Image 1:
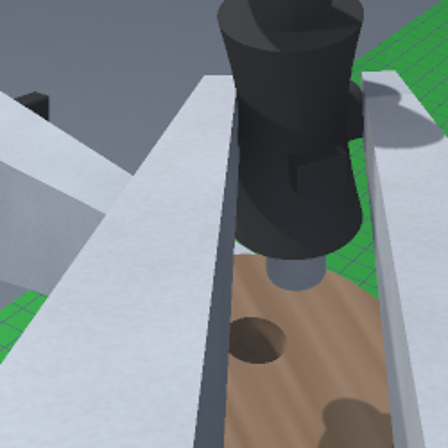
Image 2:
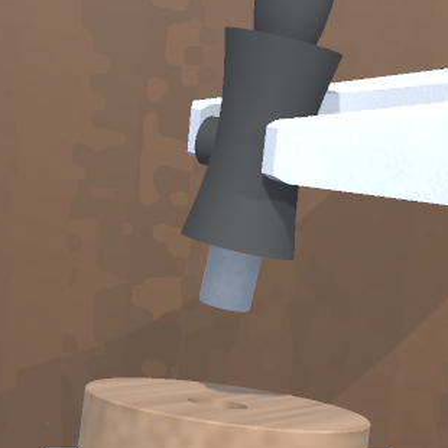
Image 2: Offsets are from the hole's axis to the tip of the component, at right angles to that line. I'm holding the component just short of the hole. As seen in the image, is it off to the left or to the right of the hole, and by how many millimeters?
To the left, 1.1 mm
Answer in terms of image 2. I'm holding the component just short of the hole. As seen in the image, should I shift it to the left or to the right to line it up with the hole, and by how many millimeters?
To the right, 1.1 mm
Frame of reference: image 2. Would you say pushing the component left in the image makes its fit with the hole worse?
Yes
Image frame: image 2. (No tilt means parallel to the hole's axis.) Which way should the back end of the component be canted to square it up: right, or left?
It should be canted left.
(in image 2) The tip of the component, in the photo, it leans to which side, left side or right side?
left
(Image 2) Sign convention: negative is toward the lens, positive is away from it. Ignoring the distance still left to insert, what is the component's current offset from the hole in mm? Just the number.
4.9
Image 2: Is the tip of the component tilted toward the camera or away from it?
away
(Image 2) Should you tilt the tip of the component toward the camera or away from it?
toward
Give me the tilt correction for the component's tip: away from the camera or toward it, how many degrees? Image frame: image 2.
Toward the camera, 7°
